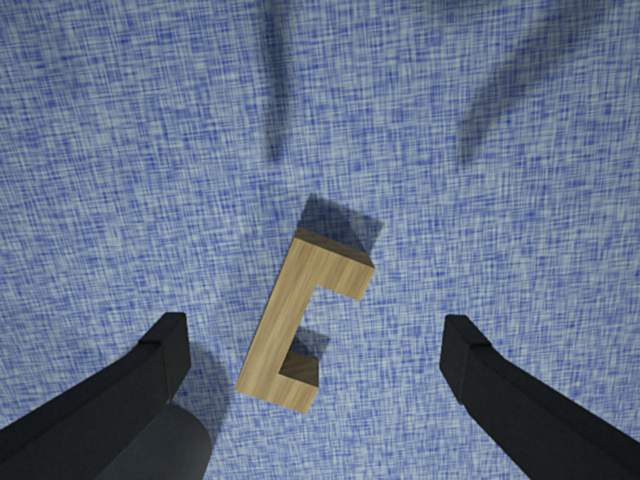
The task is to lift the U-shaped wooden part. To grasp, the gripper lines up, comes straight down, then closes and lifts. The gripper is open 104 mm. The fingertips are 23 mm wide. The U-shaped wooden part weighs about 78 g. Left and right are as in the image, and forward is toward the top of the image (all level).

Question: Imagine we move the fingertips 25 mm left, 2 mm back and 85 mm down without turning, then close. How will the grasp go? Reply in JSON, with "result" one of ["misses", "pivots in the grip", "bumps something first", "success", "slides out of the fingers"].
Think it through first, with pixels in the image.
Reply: Open fingertips: [199, 272] and [357, 273]
Their height above the table: 19 mm
Way in: a finger hits the U-shaped wooden part at [360, 298].
Answer: {"result": "bumps something first"}
